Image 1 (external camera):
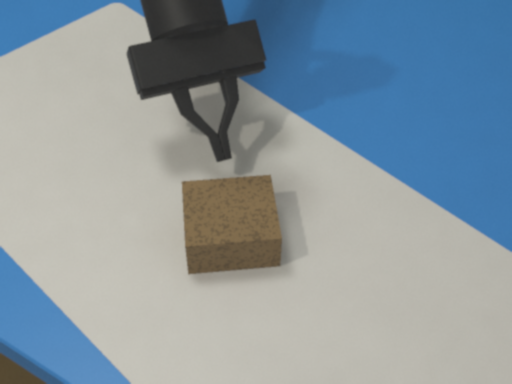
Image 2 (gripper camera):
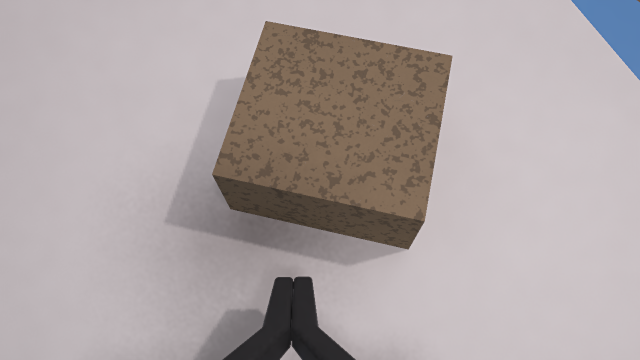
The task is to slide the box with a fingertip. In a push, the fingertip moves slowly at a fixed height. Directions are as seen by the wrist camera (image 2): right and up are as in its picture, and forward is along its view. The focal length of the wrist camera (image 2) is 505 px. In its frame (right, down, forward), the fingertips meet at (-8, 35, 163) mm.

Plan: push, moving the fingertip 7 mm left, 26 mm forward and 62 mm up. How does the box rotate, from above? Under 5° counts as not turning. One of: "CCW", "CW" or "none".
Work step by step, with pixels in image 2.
The push goes from (293, 288) to (277, 108).
In image 2, it goes mostly up.
The center of mass is at (337, 135). Projected to the push's height, it's at (337, 124).
The push's line passes left of the center of mass.
Pushing up, left of the center of mass, turns it clockwise.
Answer: CW
